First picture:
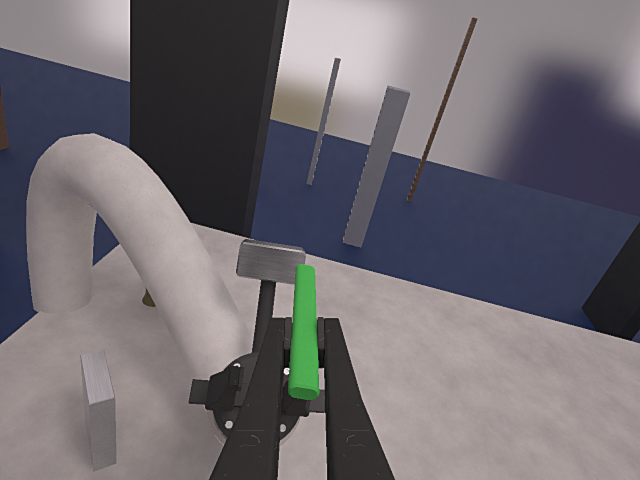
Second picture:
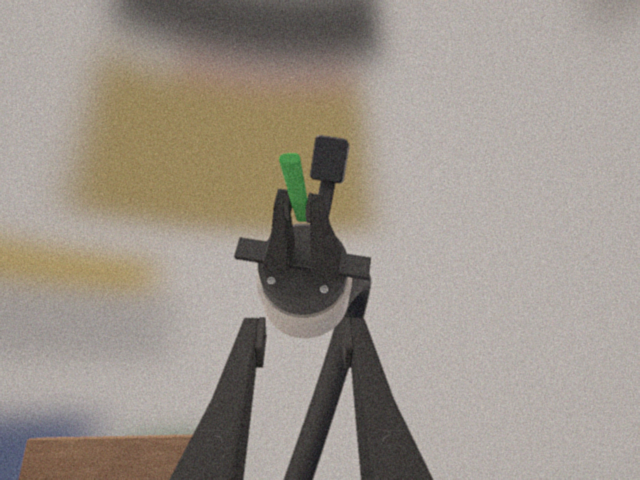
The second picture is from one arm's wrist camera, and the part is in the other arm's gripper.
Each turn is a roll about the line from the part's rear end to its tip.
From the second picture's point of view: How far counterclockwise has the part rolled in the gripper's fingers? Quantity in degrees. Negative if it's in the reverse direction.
11

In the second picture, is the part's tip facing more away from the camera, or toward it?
toward

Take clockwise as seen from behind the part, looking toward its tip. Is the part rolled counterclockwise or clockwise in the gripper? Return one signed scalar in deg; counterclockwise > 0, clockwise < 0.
-11

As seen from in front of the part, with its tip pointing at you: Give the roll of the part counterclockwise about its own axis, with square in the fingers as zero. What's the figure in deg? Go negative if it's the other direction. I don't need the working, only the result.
11
